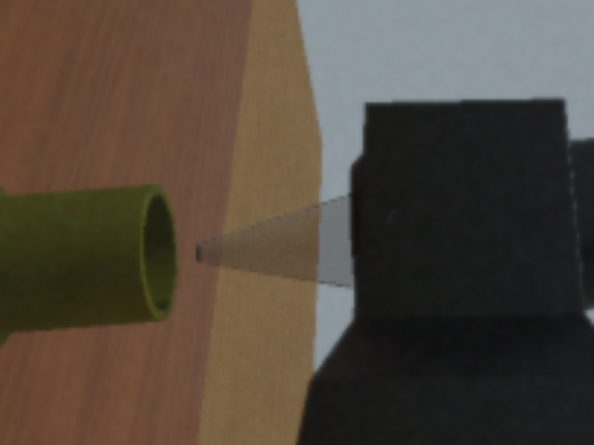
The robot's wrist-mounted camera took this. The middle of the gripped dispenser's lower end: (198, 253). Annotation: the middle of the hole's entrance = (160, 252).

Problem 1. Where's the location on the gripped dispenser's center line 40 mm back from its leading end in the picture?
(531, 227)

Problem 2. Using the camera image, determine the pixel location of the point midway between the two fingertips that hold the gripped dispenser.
(466, 185)

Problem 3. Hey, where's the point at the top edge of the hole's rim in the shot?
(157, 194)

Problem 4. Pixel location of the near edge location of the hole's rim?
(143, 253)

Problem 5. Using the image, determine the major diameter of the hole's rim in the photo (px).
116 px

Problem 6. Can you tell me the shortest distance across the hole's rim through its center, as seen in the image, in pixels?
32 px

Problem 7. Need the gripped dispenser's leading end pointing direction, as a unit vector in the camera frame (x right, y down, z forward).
[-1.00, 0.07, -0.02]

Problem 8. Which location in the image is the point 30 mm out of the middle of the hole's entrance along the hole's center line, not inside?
(412, 232)

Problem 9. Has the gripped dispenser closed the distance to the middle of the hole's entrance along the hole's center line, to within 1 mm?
no

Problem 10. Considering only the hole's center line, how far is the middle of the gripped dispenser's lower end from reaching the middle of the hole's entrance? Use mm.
4.2 mm

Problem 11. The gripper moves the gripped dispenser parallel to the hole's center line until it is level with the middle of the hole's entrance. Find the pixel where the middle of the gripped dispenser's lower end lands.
(162, 255)

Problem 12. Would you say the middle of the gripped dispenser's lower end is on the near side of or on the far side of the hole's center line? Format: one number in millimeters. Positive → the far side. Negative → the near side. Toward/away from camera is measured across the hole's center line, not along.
+0.9

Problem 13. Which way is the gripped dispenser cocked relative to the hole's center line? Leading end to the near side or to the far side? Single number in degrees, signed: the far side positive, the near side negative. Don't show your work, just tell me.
0
